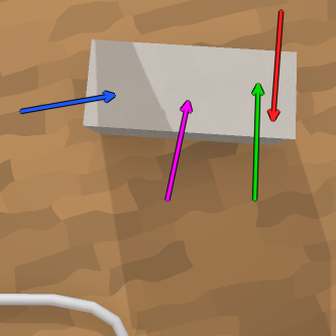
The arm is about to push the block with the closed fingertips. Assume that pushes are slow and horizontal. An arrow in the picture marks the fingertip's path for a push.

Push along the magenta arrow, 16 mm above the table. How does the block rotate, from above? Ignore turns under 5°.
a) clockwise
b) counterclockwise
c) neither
c
